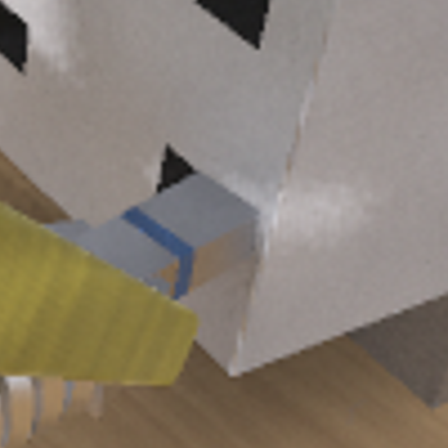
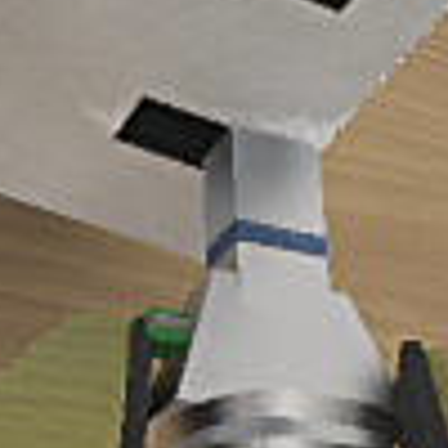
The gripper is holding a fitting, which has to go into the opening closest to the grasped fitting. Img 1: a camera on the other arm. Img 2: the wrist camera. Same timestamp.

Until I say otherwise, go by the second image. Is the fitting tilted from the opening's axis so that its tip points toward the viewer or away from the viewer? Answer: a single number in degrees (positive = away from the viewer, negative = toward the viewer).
-6.0
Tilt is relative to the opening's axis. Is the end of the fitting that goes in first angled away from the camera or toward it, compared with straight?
toward
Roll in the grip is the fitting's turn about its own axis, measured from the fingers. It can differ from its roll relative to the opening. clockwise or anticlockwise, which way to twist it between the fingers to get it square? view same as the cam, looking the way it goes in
anticlockwise
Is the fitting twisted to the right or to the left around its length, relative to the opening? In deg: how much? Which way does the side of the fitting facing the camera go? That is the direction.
Left, 0.2 degrees
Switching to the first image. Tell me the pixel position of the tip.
(227, 212)
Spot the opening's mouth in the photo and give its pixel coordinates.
(188, 193)
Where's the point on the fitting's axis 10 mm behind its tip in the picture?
(149, 256)
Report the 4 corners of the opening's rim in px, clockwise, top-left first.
(166, 143), (223, 192), (210, 244), (155, 194)
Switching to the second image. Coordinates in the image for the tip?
(259, 151)
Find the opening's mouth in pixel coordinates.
(176, 134)
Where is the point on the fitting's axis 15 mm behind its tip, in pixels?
(269, 316)
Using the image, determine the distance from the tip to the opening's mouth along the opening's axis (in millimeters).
0.8 mm
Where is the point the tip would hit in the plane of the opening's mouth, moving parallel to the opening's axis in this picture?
(260, 143)
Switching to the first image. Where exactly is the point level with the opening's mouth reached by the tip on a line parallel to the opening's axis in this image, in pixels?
(234, 210)
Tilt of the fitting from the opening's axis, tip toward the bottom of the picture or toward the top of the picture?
Up
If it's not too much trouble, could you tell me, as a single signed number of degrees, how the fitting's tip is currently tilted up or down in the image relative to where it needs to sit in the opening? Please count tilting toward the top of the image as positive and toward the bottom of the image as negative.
+8.0°
